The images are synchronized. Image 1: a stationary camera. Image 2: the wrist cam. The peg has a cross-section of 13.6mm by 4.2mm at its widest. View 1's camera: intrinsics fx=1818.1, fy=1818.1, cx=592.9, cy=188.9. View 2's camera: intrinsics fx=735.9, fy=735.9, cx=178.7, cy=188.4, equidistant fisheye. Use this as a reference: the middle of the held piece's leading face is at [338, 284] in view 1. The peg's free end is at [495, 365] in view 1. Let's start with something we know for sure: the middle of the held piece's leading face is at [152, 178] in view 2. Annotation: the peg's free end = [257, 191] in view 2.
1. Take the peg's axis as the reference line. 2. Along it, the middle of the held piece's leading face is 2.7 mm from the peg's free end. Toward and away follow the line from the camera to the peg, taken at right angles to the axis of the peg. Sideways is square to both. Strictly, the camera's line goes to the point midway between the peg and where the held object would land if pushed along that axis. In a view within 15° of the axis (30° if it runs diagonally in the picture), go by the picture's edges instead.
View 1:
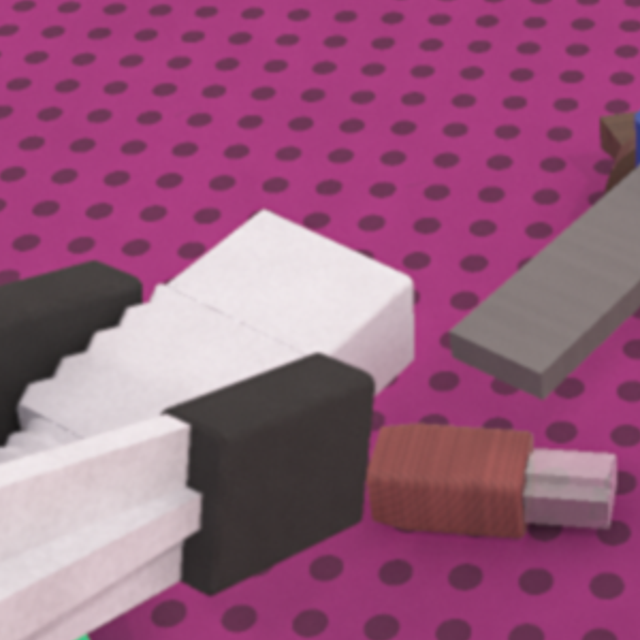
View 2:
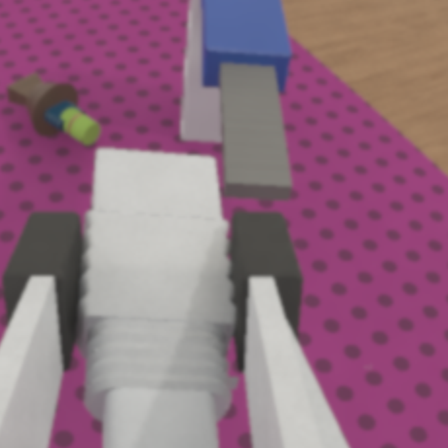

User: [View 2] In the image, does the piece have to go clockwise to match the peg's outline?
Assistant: No.
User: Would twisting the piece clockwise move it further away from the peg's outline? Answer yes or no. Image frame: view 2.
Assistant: Yes
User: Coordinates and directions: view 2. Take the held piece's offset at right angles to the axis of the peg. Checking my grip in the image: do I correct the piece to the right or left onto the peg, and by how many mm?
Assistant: Right, 21 mm
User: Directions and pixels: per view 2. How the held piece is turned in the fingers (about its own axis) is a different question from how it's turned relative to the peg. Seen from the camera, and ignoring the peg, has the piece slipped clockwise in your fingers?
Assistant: Yes
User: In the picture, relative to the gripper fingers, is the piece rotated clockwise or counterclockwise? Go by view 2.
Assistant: It's rotated clockwise.
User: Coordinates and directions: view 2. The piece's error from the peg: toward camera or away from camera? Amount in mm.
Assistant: Toward camera, 7 mm.
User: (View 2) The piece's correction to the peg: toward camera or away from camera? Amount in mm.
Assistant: Away from camera, 7 mm.
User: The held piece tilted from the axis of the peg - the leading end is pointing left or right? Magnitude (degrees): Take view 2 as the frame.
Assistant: left, 3.4°
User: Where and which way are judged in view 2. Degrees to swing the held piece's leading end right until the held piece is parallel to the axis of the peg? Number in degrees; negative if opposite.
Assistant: 3.4
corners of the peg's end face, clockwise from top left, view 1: [449, 331], [541, 373], [542, 400], [451, 357]
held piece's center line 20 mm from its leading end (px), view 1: [228, 378]
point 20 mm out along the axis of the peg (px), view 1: [385, 466]
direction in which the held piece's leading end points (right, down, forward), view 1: [0.53, -0.50, 0.69]
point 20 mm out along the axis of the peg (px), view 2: [264, 264]
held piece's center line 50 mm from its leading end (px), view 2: [157, 396]
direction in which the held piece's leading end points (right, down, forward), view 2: [-0.04, -0.67, 0.74]
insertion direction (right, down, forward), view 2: [0.02, -0.68, 0.74]
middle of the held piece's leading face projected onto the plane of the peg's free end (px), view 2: [153, 169]
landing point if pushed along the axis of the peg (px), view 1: [353, 272]
